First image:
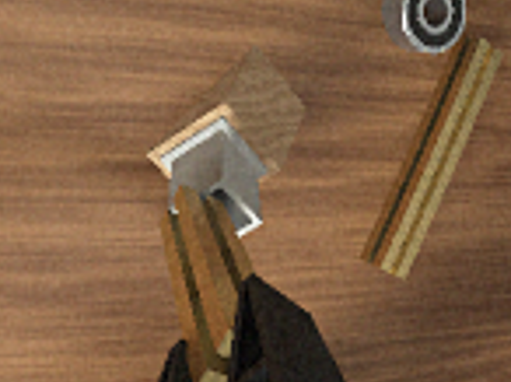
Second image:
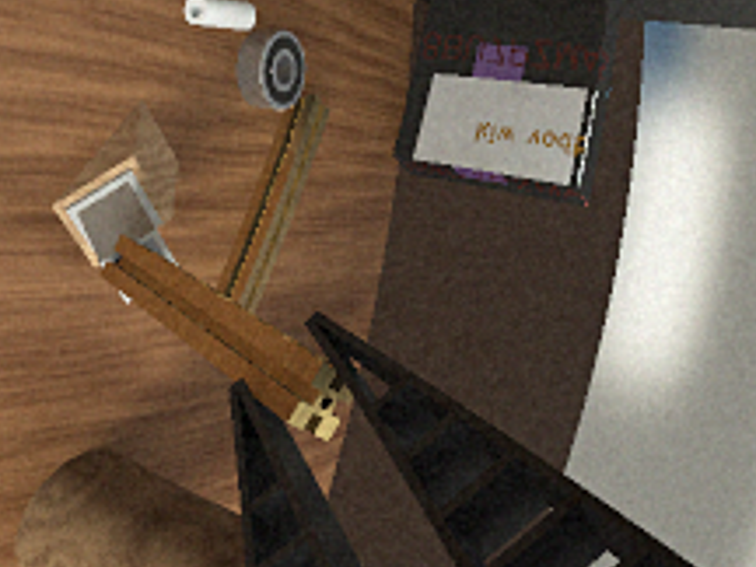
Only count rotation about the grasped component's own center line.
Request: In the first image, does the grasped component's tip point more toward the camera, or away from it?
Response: away
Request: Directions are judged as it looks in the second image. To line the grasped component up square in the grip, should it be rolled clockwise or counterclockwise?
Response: clockwise
